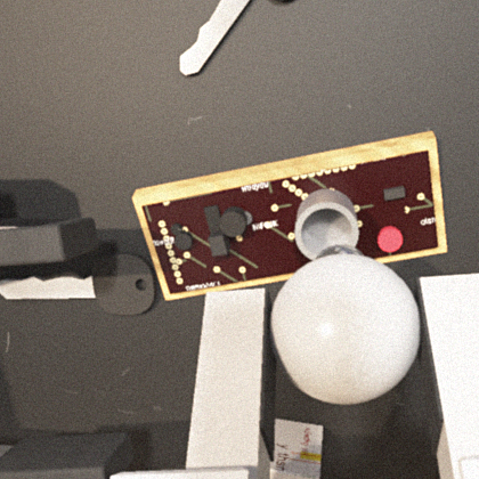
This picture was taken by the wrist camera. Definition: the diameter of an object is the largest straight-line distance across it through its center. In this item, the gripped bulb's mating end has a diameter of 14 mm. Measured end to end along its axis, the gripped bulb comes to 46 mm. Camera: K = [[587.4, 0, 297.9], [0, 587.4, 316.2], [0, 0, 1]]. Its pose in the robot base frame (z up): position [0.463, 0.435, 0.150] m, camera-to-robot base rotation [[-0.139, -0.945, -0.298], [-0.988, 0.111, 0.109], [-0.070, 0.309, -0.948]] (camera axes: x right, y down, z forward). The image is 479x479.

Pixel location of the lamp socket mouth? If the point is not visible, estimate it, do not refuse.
x=326, y=233

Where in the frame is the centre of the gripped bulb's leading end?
x=340, y=270

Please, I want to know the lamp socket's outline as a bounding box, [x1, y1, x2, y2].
[301, 208, 352, 257]

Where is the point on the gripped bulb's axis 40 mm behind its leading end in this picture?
x=345, y=350

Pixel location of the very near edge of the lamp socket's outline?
x=325, y=208

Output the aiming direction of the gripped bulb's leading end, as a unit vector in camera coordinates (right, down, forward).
[0.04, -0.44, 0.90]

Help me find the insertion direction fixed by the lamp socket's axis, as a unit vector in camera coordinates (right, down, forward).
[0.04, -0.44, 0.90]

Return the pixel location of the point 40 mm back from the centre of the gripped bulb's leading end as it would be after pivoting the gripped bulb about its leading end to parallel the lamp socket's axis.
x=345, y=350

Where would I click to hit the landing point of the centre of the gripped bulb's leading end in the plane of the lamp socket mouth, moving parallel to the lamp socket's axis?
x=338, y=236

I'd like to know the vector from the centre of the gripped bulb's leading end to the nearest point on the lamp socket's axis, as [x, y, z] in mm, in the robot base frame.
[1.3, 3.2, 0.2]

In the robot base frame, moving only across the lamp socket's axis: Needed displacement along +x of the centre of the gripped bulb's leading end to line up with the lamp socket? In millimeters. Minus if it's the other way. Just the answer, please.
1.3

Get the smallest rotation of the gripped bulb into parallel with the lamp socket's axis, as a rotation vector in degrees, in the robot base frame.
[0, 0, 0]

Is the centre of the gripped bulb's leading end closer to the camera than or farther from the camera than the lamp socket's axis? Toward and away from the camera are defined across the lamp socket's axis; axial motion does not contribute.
Farther

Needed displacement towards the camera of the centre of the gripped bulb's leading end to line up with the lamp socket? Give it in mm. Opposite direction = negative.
1.0

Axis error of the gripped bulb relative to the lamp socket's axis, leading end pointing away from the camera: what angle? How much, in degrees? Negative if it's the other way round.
0

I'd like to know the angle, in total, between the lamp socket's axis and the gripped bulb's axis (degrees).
0°
